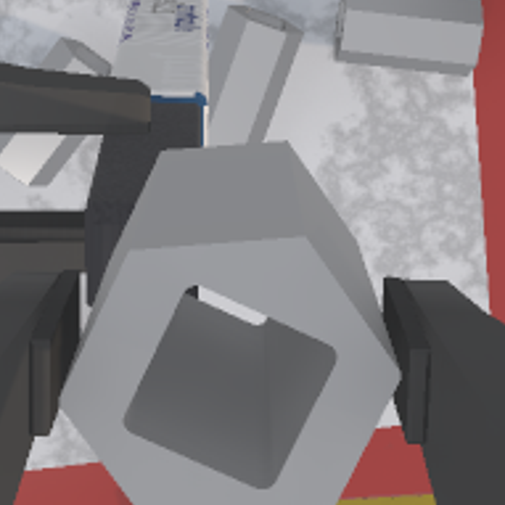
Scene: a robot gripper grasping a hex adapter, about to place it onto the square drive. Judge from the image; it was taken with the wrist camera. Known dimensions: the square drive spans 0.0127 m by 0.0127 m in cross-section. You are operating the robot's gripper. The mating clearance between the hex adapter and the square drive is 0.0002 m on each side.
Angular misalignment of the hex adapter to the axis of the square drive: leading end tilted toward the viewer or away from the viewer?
Away

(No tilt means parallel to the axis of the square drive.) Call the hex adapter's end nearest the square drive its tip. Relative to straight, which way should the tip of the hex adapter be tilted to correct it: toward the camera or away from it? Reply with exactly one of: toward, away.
toward

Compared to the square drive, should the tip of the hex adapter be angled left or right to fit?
Left.

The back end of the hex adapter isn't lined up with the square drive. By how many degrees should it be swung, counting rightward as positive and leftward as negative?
+2°

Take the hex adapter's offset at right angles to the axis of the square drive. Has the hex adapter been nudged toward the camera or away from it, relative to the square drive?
Toward it

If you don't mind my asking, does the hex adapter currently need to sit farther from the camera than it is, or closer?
farther

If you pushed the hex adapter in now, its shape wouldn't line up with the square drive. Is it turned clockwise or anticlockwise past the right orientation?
It's turned clockwise past it.

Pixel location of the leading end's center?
[233, 251]

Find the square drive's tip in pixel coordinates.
[141, 262]

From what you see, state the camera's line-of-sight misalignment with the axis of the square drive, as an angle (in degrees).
21

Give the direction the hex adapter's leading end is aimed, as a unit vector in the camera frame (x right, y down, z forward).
[-0.02, -0.19, 0.98]

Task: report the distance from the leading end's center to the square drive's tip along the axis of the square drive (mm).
2.9
